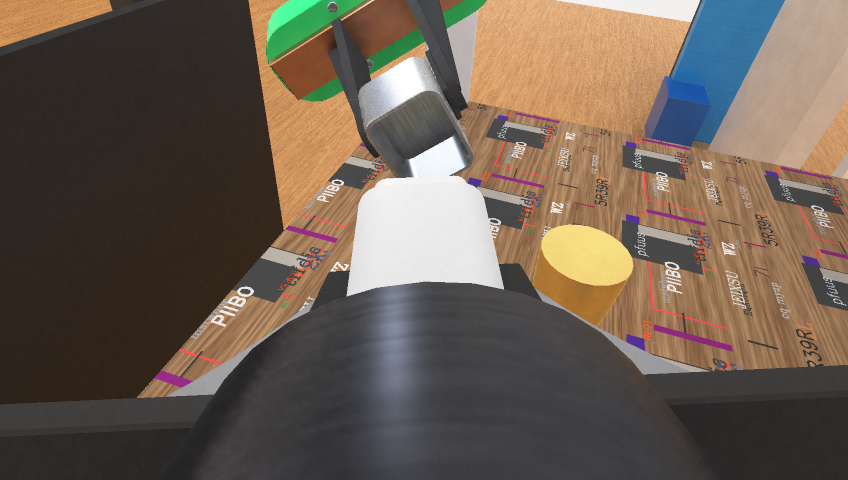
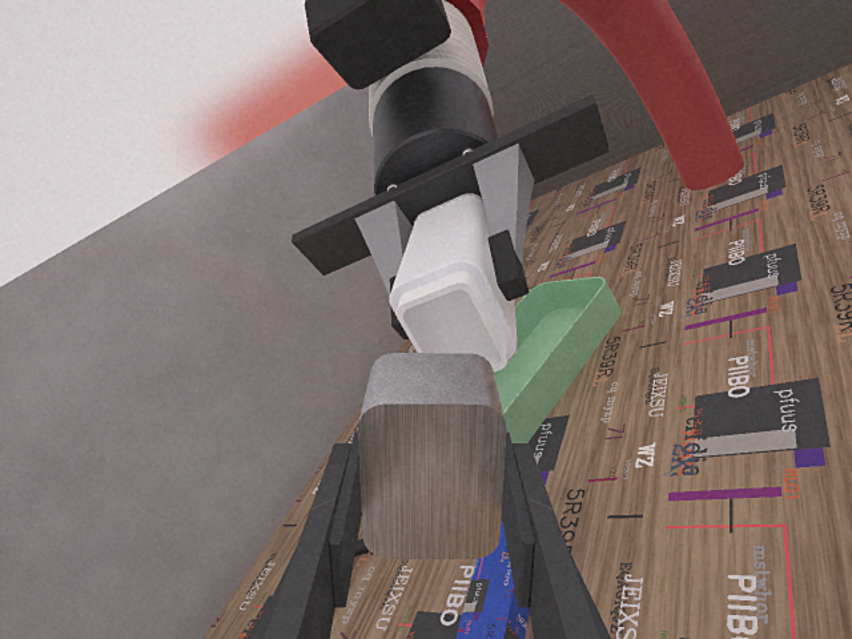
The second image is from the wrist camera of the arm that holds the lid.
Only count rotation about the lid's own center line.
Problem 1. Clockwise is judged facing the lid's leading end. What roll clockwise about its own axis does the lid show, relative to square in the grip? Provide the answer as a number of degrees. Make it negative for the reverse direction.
-0.3

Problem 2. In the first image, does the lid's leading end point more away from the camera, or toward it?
Toward

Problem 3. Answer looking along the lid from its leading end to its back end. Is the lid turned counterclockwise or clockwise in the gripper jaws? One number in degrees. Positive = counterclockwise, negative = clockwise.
0.3
